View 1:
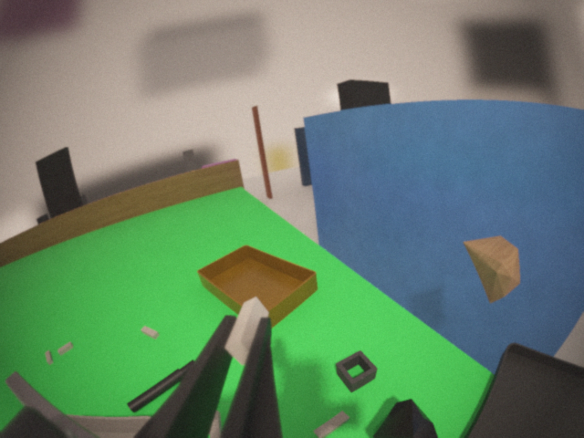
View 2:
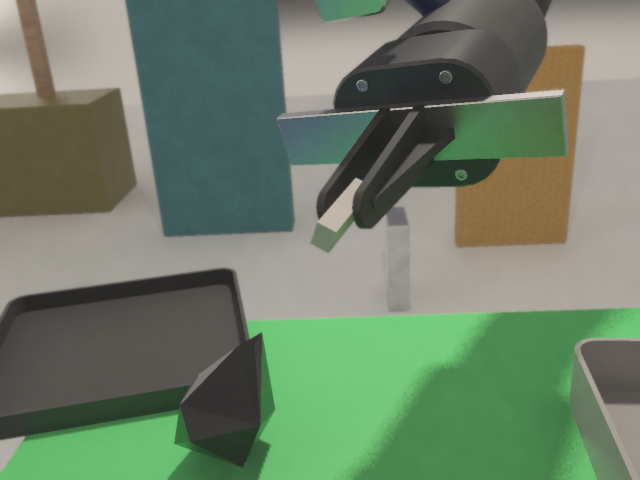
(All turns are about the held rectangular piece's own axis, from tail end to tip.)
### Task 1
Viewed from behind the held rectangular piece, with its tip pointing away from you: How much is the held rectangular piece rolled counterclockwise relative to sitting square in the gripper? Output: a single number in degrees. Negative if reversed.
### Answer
32
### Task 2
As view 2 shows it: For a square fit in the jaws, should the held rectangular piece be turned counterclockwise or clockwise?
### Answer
Counterclockwise
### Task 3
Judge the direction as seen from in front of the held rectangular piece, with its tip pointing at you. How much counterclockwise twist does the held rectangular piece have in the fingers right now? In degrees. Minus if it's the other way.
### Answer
-32
